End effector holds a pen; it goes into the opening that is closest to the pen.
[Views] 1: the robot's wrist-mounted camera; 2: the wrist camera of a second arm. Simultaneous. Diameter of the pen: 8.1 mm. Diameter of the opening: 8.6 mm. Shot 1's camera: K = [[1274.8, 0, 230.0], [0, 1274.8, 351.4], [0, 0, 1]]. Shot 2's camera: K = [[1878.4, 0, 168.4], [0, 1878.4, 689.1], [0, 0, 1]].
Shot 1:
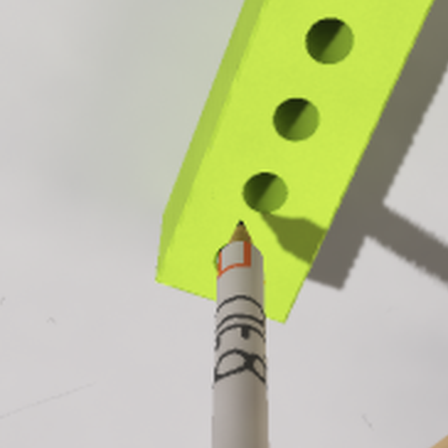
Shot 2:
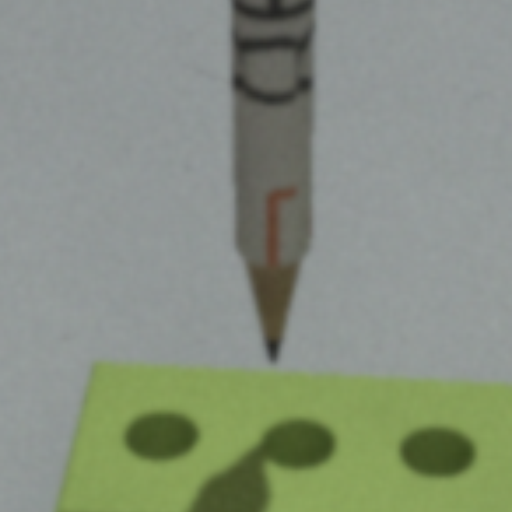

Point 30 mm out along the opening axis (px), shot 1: x=268, y=268
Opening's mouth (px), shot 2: x=298, y=443
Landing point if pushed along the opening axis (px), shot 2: x=273, y=420
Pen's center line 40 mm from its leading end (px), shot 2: x=272, y=35
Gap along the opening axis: 8.6 mm
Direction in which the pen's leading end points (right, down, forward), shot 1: [0.01, -0.54, 0.84]
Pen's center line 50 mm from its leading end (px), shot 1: x=240, y=366
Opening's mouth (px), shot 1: x=265, y=193
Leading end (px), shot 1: x=240, y=221
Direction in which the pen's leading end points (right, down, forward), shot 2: [0.04, 0.67, 0.75]
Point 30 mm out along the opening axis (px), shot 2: x=300, y=221
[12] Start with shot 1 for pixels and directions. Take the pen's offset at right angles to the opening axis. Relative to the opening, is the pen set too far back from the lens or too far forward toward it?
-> Too far back from the lens, 1.6 mm.
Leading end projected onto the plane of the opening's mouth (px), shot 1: x=240, y=201
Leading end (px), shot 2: x=273, y=361
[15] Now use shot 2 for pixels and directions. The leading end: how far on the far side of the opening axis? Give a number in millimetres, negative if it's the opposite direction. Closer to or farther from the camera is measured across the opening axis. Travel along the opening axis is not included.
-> 4.1
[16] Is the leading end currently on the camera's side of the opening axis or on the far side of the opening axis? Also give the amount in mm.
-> Far side, 4.1 mm
